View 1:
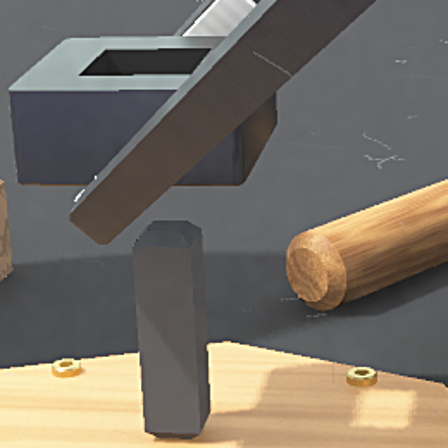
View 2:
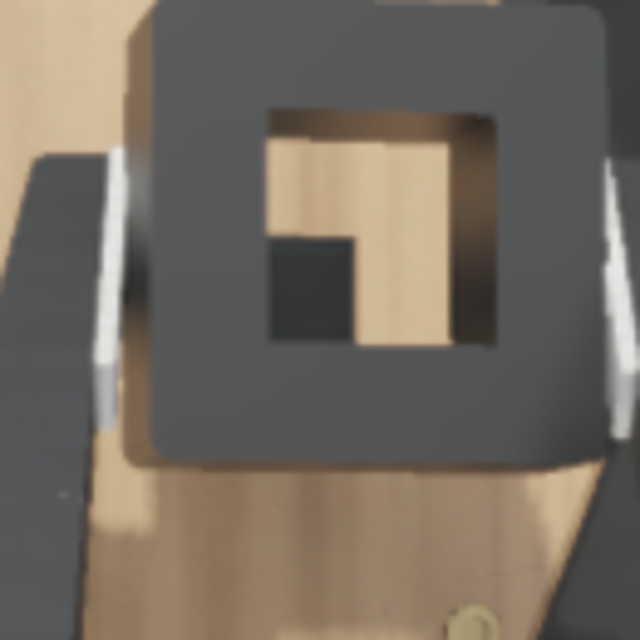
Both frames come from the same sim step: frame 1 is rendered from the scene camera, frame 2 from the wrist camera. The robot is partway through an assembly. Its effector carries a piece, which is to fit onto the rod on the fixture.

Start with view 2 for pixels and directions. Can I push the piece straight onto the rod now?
Yes. It's lined up and straight, so guide it straight on.
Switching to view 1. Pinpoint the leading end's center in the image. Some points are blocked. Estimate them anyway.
(152, 153)
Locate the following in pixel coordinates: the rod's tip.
(166, 225)
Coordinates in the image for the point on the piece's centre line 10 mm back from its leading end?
(147, 71)
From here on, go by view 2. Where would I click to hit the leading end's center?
(341, 251)
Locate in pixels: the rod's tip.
(308, 288)
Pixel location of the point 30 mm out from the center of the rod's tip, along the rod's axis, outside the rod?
(430, 224)
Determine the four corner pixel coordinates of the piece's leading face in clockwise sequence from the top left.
(124, 26), (551, 43), (557, 475), (120, 470)
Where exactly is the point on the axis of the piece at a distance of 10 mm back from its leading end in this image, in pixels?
(378, 229)
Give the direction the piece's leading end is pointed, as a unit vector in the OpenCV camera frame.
[-0.19, 0.15, 0.97]
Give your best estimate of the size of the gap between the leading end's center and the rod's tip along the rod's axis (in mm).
9.0 mm
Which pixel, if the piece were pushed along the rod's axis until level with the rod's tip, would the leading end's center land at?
(308, 269)
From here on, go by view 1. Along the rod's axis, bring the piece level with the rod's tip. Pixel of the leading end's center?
(156, 225)
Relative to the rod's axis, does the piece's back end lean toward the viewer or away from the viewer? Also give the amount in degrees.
toward, 1°
